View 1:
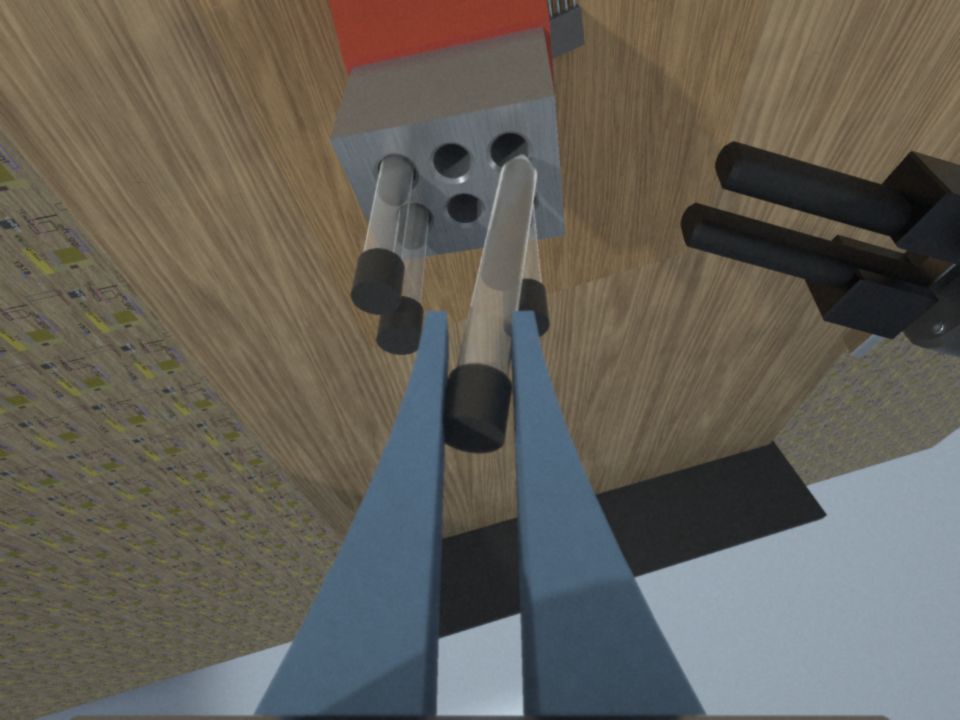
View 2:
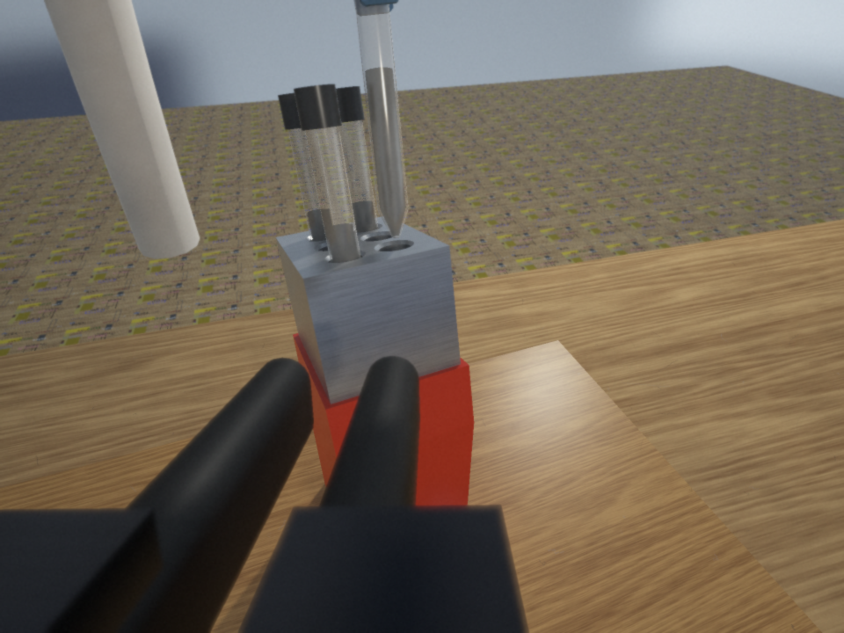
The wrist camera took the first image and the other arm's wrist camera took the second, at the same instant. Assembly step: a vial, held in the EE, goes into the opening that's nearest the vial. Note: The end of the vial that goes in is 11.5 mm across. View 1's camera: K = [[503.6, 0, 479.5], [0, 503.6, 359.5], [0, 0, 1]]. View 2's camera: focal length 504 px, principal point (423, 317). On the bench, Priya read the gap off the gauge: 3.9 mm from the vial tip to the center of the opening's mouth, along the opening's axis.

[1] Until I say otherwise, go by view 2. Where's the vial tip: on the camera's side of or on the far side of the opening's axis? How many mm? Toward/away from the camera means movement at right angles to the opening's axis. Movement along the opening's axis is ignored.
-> Camera's side, 3.7 mm

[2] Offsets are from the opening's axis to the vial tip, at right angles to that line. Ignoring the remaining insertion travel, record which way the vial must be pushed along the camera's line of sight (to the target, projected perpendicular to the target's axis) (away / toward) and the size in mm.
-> Away, 3.7 mm

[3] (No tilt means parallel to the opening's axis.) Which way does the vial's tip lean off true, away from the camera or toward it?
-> Toward

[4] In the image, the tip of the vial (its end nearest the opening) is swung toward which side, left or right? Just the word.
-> left
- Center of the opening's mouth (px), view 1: (509, 153)
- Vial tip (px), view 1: (521, 158)
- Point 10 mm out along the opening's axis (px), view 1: (510, 171)
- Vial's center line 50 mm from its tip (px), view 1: (503, 255)
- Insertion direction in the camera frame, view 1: [0.00, -0.81, 0.59]
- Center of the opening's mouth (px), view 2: (394, 245)
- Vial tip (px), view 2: (396, 237)
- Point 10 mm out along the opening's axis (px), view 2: (390, 220)
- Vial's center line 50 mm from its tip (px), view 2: (381, 96)
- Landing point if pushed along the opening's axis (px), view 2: (397, 247)
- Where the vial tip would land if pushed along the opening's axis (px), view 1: (521, 151)
